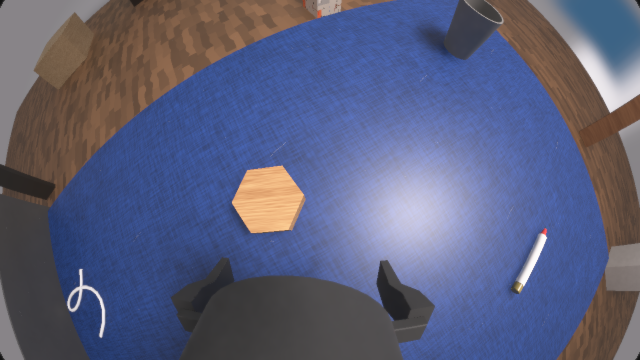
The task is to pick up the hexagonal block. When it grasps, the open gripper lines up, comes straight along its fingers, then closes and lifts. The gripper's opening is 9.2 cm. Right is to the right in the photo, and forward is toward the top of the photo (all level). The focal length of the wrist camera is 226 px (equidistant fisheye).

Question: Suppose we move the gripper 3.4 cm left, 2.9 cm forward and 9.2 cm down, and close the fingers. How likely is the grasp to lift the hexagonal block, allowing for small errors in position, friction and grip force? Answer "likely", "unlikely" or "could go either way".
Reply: could go either way
